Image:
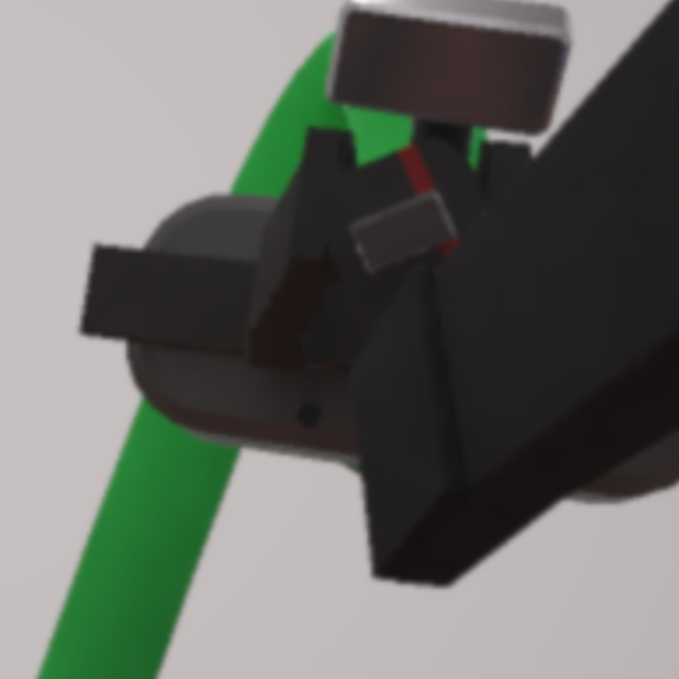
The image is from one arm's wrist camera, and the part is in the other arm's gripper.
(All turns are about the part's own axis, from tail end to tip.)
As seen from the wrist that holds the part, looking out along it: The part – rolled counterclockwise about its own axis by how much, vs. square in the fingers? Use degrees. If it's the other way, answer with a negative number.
-29
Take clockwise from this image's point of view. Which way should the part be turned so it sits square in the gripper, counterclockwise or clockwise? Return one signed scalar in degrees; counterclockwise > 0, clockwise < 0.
-29
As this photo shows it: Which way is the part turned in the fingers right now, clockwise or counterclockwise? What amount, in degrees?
counterclockwise, 29 degrees
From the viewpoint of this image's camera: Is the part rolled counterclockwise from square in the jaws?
yes
